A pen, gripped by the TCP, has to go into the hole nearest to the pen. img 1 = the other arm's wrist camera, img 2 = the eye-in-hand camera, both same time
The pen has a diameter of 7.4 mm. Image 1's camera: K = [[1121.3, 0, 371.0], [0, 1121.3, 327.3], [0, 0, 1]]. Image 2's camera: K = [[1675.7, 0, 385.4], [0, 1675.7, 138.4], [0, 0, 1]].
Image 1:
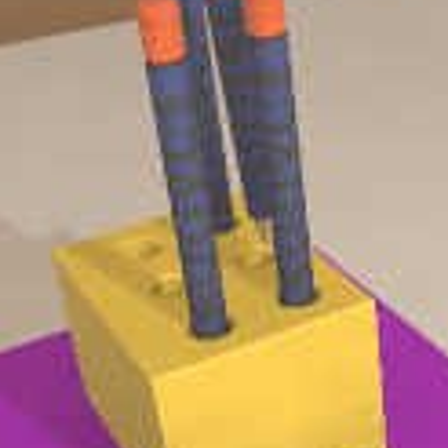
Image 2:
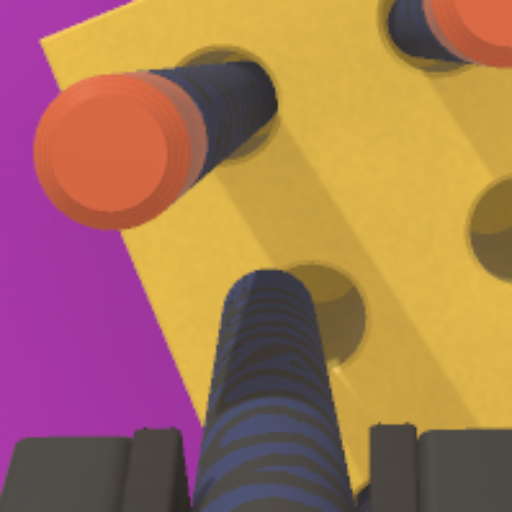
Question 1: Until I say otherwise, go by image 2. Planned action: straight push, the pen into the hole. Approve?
No. Swing the pen's back end 3° to the left, pivoting on its leading end. Shift the pen 4 mm to the right and 2 mm toward the bottom of the picture. Then slide it straight in.
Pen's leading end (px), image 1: (271, 252)
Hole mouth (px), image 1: (256, 257)
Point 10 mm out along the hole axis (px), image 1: (250, 218)
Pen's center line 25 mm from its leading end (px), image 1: (252, 150)
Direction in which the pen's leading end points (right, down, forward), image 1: [0.12, 0.83, 0.55]
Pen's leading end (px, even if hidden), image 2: (268, 296)
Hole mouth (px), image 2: (311, 319)
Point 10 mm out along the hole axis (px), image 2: (307, 339)
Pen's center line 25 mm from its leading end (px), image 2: (269, 346)
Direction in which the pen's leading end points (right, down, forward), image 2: [-0.07, -0.05, 1.00]
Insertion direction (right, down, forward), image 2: [-0.02, -0.05, 1.00]
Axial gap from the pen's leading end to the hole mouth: 2 mm
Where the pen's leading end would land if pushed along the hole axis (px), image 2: (269, 292)
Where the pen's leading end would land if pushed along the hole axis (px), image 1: (272, 260)
